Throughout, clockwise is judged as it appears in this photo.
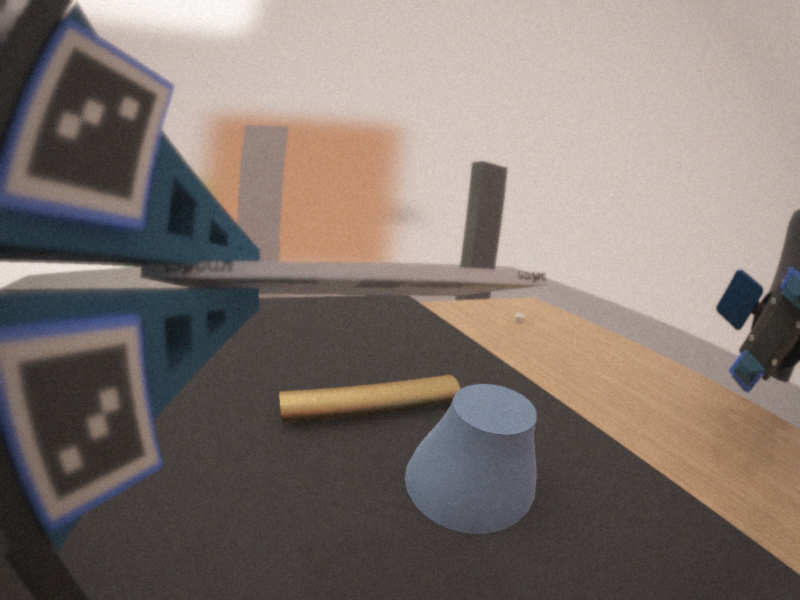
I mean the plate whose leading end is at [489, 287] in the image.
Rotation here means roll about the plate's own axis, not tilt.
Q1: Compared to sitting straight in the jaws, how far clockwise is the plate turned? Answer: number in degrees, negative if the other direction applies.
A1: -4
